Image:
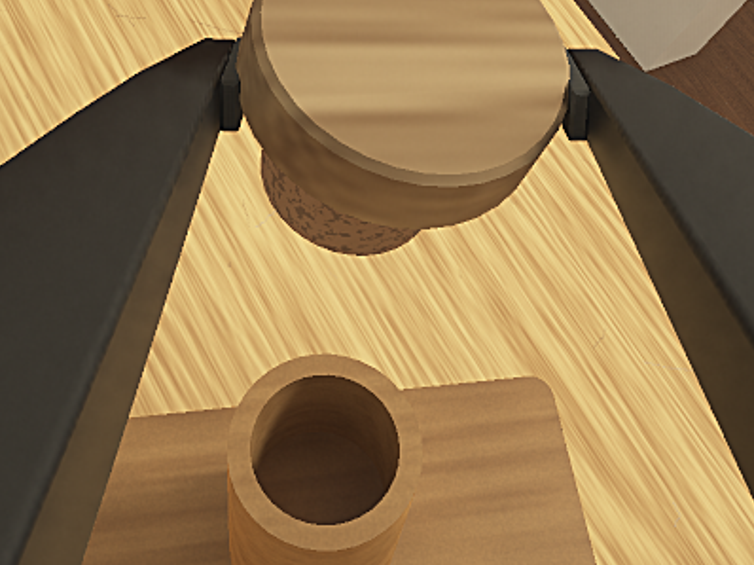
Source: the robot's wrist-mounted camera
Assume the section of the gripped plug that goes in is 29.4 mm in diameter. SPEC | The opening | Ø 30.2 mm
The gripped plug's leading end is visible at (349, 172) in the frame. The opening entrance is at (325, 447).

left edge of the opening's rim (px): (251, 435)
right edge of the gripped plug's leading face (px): (435, 194)
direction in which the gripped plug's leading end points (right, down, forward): [-0.25, 0.61, 0.75]
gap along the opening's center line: 92 mm
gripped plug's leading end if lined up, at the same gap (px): (361, 211)
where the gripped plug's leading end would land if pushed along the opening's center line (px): (317, 415)
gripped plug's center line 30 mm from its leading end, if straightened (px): (366, 42)
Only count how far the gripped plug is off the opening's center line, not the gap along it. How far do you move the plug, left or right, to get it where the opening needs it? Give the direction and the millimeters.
2 mm right
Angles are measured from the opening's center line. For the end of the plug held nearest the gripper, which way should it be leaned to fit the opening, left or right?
left
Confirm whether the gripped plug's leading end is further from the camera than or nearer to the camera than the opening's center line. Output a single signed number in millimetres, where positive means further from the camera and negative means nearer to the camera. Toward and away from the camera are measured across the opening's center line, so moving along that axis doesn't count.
6
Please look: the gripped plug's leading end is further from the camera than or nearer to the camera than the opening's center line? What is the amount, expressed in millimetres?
further, 6 mm
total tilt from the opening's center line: 10.6°
